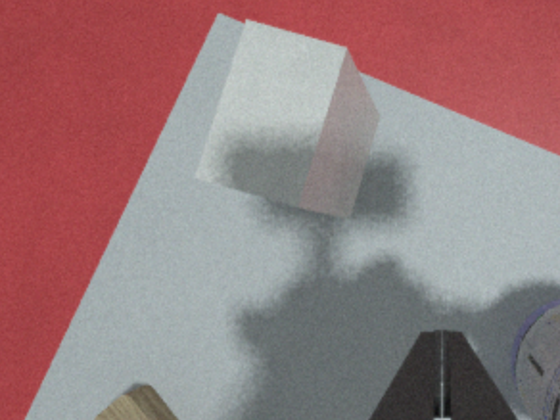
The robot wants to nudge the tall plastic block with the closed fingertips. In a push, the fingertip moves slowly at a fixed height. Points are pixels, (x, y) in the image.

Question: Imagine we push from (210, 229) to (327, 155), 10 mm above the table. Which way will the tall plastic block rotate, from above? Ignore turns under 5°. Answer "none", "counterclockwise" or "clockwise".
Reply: counterclockwise
